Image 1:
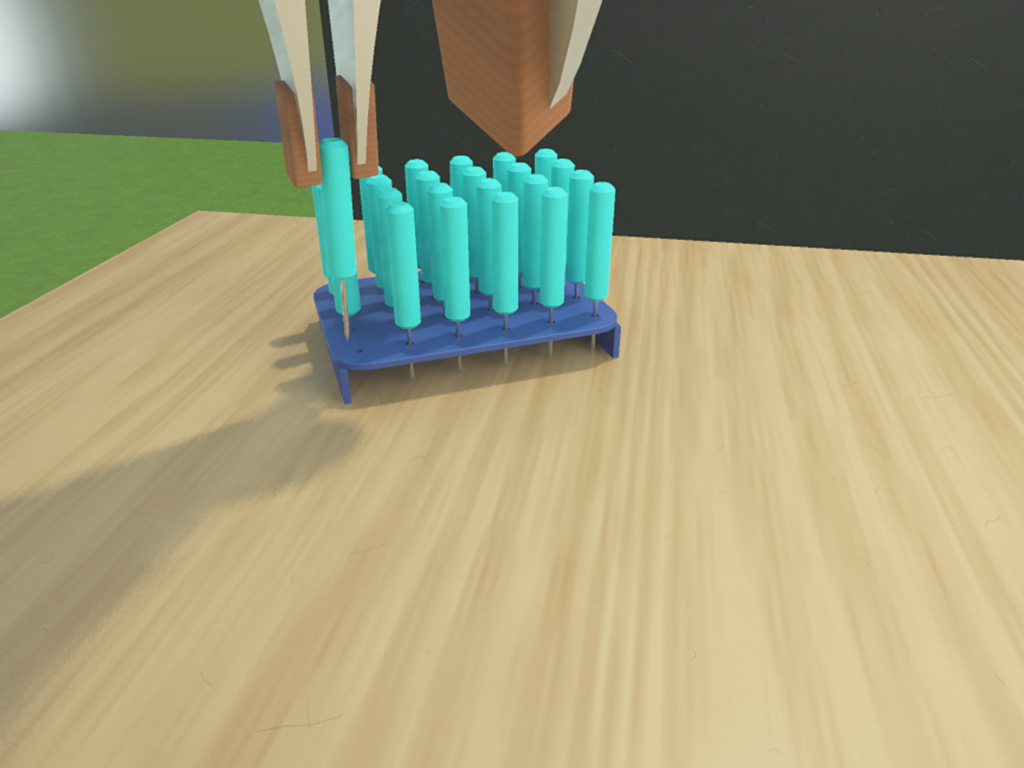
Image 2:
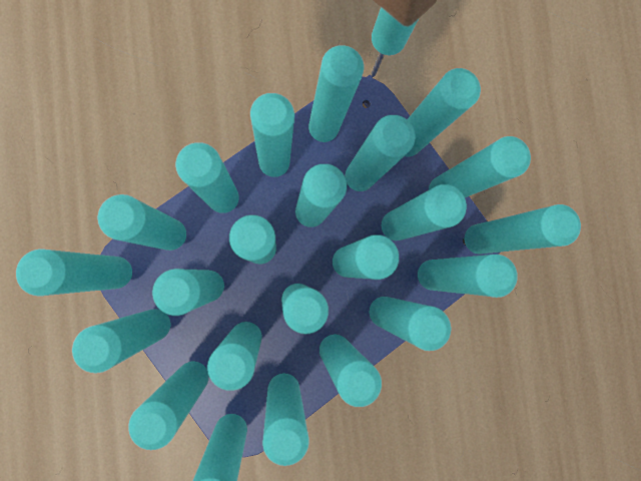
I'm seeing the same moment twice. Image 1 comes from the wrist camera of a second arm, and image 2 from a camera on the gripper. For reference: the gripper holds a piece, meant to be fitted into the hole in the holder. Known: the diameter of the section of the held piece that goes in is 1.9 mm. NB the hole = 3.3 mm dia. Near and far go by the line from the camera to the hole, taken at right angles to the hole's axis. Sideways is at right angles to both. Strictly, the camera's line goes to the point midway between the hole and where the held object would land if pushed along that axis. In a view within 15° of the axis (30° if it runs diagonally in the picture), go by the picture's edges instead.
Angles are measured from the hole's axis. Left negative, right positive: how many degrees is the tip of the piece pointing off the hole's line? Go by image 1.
-2°

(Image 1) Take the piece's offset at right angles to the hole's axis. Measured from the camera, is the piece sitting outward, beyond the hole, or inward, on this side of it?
Inward

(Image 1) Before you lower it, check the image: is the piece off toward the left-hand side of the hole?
Yes
